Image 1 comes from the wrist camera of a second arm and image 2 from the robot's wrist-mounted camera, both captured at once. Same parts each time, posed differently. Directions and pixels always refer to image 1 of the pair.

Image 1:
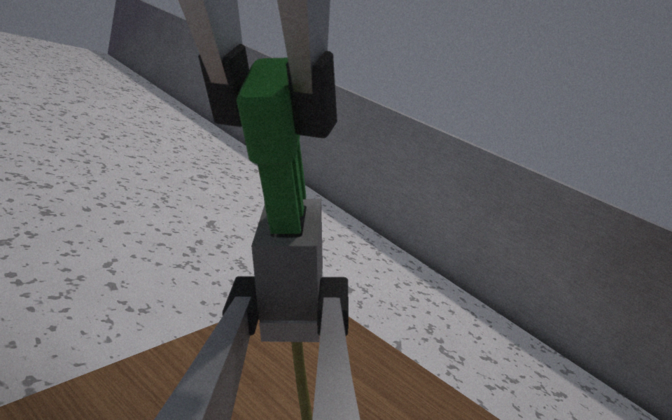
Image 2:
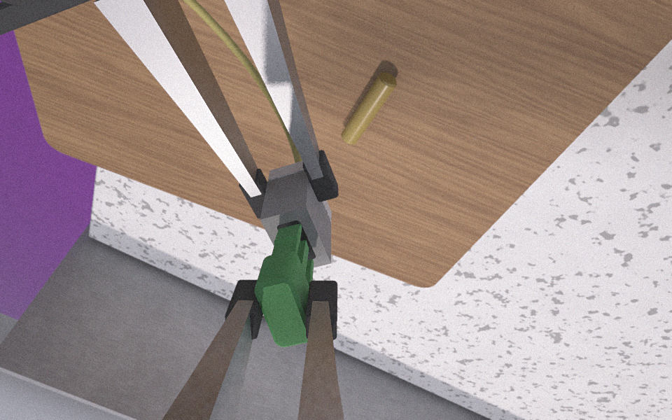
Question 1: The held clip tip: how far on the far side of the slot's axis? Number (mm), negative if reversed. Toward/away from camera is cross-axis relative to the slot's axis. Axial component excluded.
0.1
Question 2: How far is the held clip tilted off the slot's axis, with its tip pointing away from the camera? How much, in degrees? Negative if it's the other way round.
12
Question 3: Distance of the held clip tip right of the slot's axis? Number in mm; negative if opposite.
0.1
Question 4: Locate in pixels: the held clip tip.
[289, 213]
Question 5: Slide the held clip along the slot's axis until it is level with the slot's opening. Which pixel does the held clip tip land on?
[289, 220]
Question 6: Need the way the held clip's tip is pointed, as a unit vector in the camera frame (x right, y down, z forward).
[0.05, 0.76, 0.64]
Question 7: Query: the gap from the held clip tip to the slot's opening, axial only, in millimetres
1.9 mm

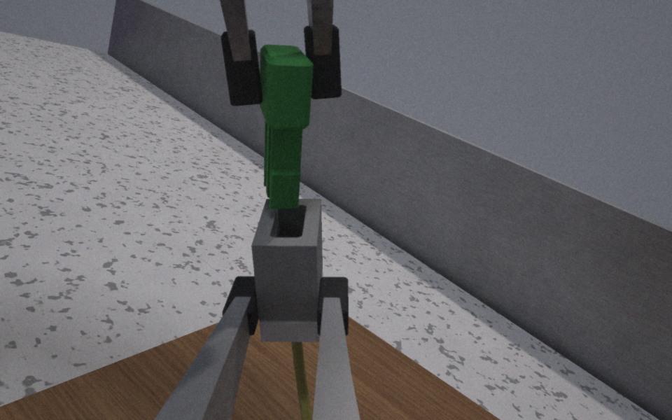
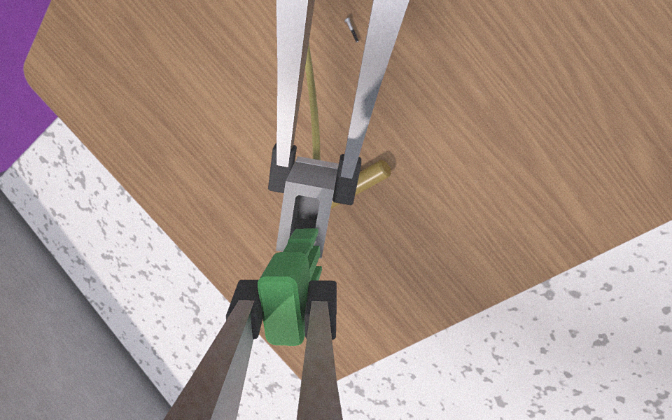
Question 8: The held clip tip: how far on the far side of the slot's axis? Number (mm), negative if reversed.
9.2
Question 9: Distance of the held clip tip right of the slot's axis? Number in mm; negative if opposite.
-2.1
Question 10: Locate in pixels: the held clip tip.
[280, 195]
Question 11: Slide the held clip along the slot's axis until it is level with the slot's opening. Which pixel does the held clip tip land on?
[280, 205]
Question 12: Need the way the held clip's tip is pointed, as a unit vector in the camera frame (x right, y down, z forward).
[-0.09, 0.88, 0.46]
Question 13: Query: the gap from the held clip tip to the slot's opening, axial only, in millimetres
3.1 mm

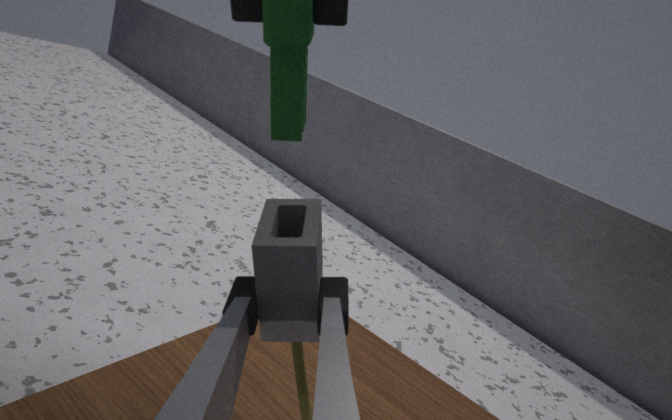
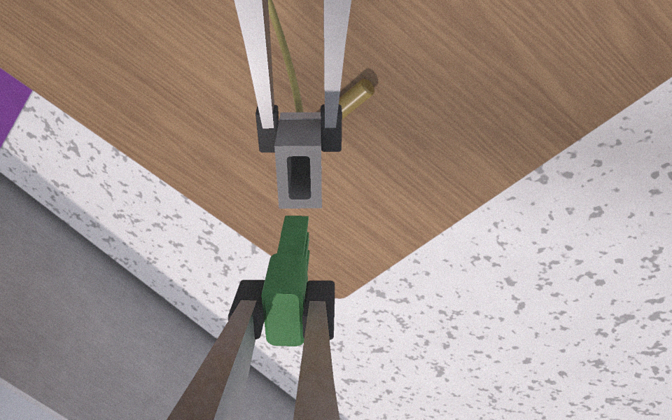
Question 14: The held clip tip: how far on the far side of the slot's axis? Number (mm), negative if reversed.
9.4
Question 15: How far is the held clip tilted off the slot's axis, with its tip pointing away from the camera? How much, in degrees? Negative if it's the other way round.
1
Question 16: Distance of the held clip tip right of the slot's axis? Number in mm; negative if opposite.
1.3
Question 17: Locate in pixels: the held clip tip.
[289, 130]
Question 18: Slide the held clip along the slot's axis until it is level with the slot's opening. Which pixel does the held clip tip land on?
[293, 204]
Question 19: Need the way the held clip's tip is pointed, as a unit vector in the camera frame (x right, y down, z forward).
[-0.06, 0.88, 0.48]
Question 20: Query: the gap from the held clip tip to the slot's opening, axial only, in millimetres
22.3 mm
